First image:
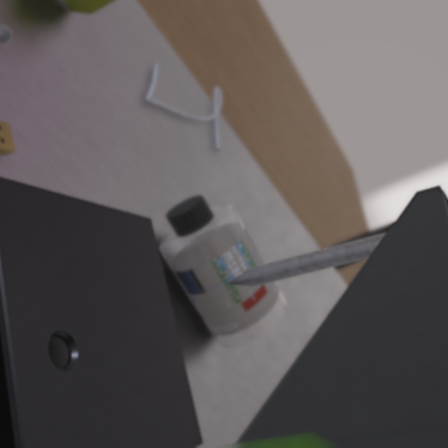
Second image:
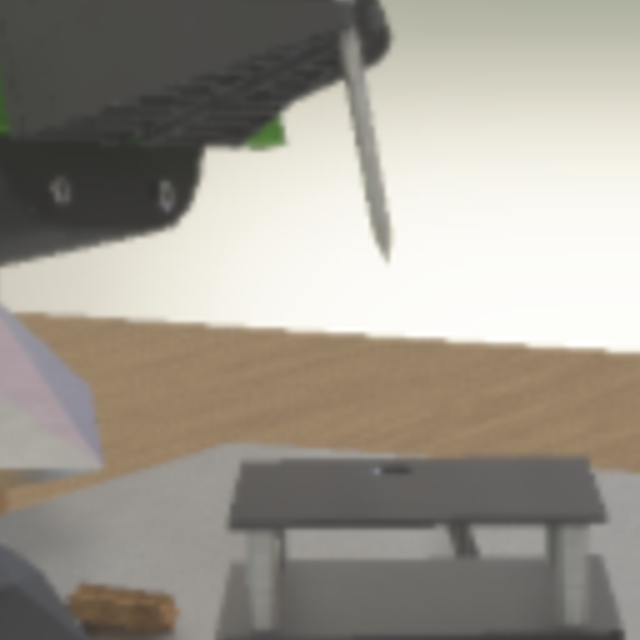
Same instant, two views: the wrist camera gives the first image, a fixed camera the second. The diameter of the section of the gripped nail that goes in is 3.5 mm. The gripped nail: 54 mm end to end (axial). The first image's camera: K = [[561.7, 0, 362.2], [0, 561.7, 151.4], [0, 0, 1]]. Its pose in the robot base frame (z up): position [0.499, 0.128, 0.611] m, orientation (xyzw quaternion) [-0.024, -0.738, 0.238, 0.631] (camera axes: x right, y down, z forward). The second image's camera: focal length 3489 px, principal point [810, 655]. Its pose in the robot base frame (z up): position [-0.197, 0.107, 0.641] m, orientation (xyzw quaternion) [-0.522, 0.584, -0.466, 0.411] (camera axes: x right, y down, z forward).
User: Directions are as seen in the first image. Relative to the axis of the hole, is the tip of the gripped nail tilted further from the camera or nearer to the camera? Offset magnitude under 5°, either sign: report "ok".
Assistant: further
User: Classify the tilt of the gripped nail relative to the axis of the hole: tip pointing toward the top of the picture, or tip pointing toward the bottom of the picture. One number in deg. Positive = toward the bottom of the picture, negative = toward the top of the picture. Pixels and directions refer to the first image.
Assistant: -6
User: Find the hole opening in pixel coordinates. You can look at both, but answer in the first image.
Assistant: [63, 350]
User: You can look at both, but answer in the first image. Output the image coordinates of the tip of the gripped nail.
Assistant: [229, 282]
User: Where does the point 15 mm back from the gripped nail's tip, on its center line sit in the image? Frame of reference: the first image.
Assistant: [299, 265]
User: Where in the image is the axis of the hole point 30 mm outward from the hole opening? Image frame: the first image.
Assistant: [204, 293]
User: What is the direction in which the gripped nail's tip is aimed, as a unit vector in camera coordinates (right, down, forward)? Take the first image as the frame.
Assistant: [-0.90, 0.28, 0.32]
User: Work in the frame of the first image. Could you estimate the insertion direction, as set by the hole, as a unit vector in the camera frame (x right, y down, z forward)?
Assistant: [-0.92, 0.38, 0.09]
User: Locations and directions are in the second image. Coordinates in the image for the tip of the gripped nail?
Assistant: [388, 265]
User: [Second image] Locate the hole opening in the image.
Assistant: [391, 470]
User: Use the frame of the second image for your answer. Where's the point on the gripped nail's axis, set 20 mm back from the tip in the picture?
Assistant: [367, 148]
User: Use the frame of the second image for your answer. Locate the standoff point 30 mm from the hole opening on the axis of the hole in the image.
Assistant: [387, 295]
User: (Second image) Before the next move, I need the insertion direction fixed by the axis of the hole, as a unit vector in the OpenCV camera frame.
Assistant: [-0.01, 0.97, 0.23]
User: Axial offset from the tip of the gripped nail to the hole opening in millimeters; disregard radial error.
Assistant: 35 mm
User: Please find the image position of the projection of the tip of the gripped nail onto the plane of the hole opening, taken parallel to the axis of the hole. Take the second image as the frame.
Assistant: [392, 470]
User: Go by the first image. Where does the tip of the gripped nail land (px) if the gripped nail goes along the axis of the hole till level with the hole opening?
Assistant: [63, 349]
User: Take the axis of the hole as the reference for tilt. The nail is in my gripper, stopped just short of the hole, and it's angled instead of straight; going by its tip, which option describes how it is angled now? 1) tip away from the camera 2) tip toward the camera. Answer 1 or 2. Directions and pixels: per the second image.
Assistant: 2
